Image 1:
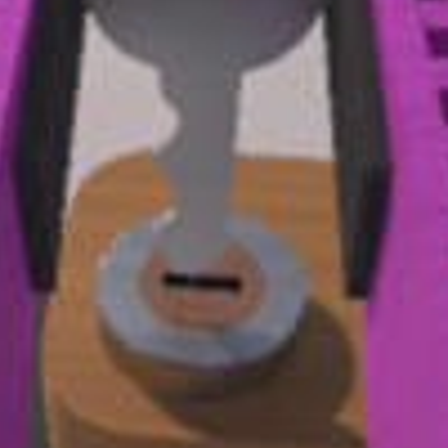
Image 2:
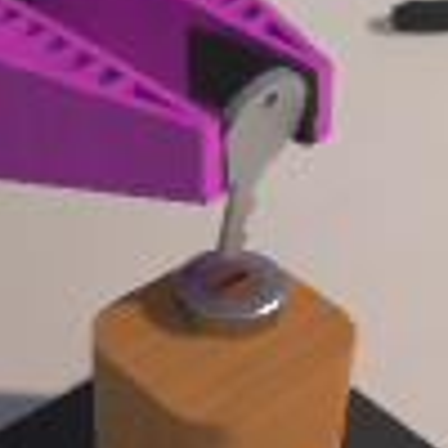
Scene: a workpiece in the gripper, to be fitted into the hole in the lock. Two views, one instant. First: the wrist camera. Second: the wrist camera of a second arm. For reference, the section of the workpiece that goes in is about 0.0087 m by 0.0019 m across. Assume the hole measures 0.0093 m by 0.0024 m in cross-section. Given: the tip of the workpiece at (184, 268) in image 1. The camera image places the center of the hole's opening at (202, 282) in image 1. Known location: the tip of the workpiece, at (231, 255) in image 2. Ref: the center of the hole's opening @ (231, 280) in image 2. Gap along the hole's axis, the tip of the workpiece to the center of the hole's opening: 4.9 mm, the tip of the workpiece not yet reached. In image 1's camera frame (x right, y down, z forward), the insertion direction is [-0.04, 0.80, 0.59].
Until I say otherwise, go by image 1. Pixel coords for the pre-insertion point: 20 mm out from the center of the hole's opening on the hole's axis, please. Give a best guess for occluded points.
(207, 157)
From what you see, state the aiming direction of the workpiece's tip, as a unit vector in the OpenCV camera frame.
[-0.07, 0.89, 0.45]
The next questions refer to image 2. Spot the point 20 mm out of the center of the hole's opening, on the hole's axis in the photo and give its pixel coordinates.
(235, 208)
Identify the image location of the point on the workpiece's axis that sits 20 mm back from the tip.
(245, 190)
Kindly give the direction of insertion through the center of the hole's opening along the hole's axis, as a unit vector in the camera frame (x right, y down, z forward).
[0.01, 0.74, 0.68]
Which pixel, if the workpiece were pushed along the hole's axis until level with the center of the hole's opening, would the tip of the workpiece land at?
(230, 272)
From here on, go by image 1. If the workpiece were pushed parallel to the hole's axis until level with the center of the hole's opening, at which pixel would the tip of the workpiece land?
(183, 296)
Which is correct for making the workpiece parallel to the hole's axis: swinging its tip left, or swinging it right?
Right
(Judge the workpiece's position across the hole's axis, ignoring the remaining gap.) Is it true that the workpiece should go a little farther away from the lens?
Yes
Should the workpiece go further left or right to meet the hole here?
right
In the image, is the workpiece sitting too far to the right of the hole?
No
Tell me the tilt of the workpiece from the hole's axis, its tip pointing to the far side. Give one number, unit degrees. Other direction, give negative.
-10
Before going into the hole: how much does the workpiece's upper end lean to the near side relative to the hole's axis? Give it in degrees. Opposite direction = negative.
-10
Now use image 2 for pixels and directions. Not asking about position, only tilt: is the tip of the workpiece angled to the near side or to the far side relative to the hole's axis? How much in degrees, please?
Far side, 8 degrees
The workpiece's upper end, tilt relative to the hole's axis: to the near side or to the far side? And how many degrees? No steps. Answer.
Near side, 8 degrees
